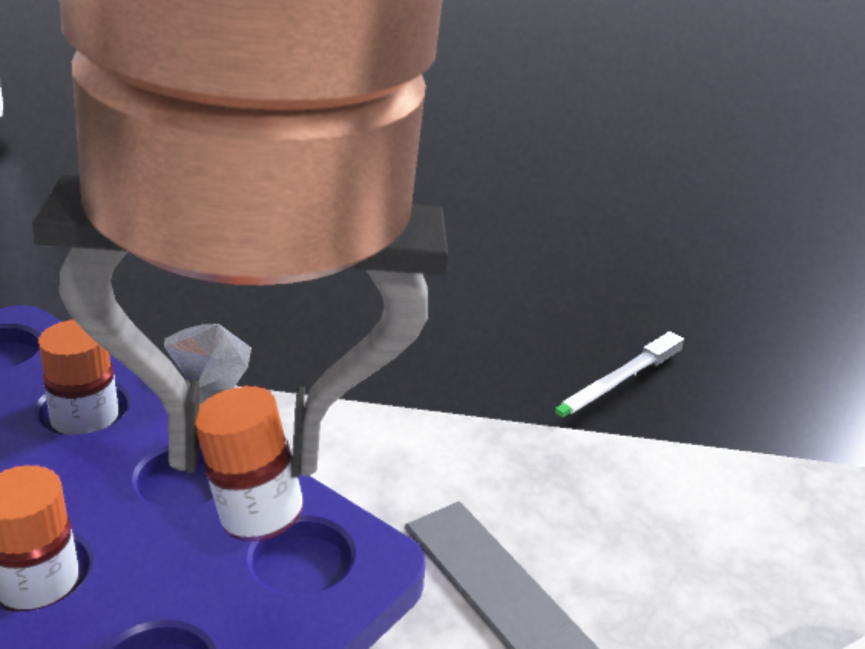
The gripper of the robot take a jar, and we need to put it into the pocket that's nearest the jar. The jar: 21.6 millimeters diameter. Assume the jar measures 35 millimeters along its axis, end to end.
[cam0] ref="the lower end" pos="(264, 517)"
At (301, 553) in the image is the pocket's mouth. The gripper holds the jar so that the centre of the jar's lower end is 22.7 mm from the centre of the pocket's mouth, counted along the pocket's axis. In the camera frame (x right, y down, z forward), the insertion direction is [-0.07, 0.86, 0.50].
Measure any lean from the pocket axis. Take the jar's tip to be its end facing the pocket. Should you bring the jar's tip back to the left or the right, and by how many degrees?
The left, 10°
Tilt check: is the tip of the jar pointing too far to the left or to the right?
right
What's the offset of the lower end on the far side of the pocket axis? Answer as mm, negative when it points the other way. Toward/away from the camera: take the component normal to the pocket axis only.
-8.4
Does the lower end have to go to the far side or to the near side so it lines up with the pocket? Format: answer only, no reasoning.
Far side
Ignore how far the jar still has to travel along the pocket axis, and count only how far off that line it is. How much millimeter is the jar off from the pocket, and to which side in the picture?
9.9 mm to the left
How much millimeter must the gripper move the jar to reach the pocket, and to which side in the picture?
9.9 mm to the right
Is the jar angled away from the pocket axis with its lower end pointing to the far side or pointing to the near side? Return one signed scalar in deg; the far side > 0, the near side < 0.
-4
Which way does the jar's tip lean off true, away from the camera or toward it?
Toward
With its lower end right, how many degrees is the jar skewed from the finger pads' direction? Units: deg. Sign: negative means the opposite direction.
14
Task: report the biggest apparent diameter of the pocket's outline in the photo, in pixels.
100
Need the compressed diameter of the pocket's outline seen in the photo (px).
72
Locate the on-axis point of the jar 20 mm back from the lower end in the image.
(247, 457)
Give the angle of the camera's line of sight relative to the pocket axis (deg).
44
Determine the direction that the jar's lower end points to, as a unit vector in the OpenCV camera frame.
[0.11, 0.88, 0.47]
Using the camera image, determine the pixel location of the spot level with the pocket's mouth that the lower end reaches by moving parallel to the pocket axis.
(266, 578)
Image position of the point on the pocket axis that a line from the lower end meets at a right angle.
(301, 493)
